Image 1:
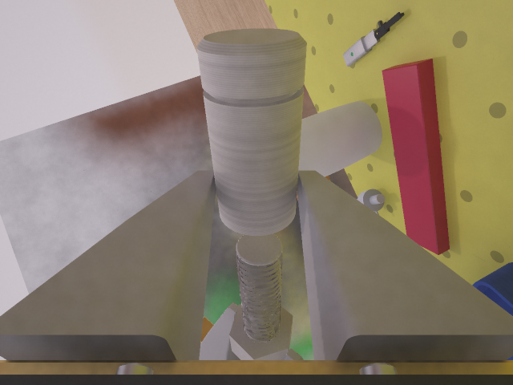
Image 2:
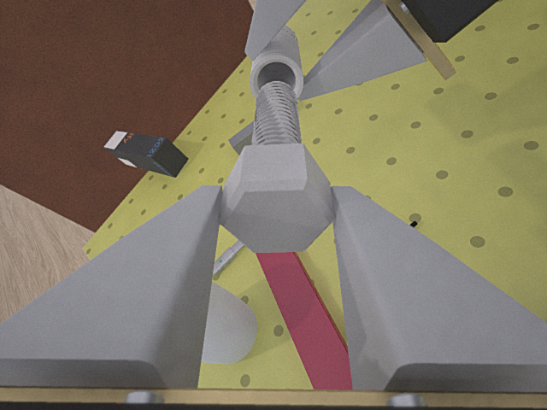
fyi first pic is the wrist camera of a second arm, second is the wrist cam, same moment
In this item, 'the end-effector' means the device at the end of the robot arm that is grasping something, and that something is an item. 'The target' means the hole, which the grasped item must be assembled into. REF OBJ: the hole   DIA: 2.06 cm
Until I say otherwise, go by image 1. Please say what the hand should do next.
It's lined up and straight, so slide it straight in.
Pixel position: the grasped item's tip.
[259, 245]
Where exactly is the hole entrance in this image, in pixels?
[257, 208]
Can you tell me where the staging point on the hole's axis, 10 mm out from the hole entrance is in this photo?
[258, 228]
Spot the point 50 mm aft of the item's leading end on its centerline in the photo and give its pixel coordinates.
[261, 313]
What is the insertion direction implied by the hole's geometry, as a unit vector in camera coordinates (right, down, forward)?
[-0.03, -0.80, -0.59]
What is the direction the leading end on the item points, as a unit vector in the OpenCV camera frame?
[-0.03, -0.80, -0.59]
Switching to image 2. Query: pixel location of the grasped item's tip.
[276, 100]
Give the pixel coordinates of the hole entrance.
[276, 83]
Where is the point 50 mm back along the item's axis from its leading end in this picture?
[276, 162]
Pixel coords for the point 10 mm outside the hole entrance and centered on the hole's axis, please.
[276, 91]
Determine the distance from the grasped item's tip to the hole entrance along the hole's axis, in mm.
19.5 mm
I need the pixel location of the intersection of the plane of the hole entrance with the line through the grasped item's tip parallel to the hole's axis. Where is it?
[276, 83]
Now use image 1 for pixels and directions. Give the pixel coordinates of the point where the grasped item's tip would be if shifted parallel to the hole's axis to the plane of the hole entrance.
[257, 209]
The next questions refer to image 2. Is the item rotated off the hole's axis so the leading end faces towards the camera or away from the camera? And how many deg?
0°
